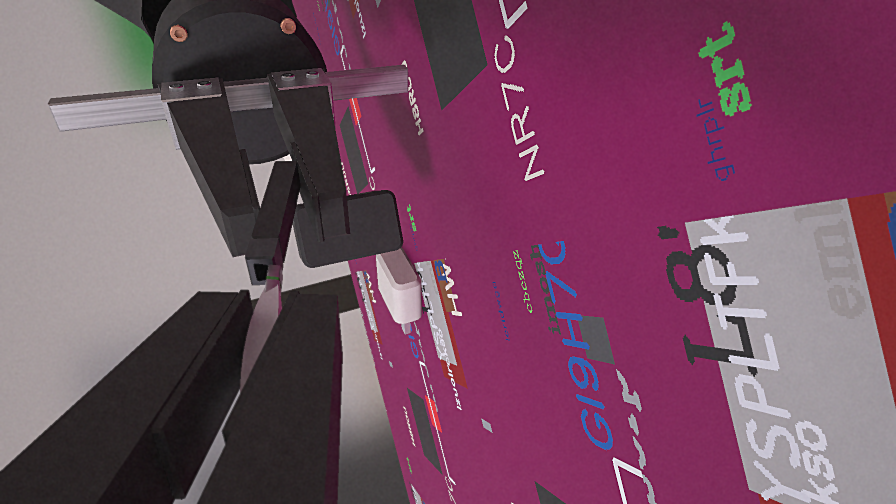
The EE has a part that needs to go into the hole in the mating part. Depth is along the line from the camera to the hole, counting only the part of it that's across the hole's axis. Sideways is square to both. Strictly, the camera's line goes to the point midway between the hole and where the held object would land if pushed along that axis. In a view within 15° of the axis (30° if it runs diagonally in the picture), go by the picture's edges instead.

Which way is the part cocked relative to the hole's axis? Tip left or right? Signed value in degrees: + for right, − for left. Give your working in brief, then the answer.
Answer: Tip at [276, 271]
10 mm back along its center line: [270, 307]
If it were straight, that would be at [268, 306]
The difference has a component of 2.9 px right
At about 5.84 px/mm, that's 2.9 / 5.84 = 0.5 mm
Its rear end leans asin(0.5 / 10) = 3° that way, so its tip points left
Answer: -3
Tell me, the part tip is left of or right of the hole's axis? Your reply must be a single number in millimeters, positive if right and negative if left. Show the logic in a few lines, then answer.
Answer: Tip at [276, 271], hole at [262, 272]
Gap along the axis ≈ 0.2 mm
Pushed straight in, it lands at [276, 270]
Its miss has a component of 13.3 px right
Scale that way ≈ 5.42 px/mm
Offset = 13.3 / 5.42 = 2.5 mm
Answer: 2.5
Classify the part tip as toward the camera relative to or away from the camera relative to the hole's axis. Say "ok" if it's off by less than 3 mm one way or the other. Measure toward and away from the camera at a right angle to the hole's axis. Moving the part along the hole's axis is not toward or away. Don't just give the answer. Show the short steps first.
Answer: Tip at [276, 271], hole at [262, 272]
Gap along the axis ≈ 0.2 mm
Pushed straight in, it lands at [276, 270]
Its miss has a component of 4.2 px toward the camera
Scale that way ≈ 4.01 px/mm
Offset = 4.2 / 4.01 = 1.0 mm
Answer: ok
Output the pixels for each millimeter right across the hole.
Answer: 5.4
